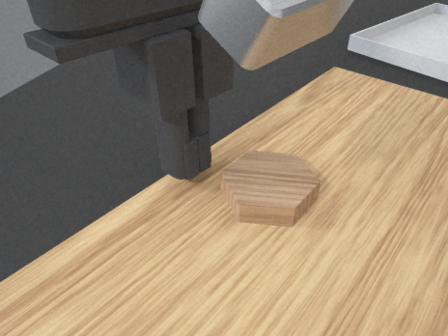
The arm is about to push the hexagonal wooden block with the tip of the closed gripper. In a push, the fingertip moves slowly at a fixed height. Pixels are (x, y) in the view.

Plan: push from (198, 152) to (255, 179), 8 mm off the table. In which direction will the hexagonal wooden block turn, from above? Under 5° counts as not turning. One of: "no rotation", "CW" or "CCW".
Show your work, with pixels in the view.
In the view, it goes mostly right.
The center of mass is at (269, 185).
The push's line passes through the center of mass.
Pushing right, through the center of mass, slides it with almost no turn.
Answer: no rotation
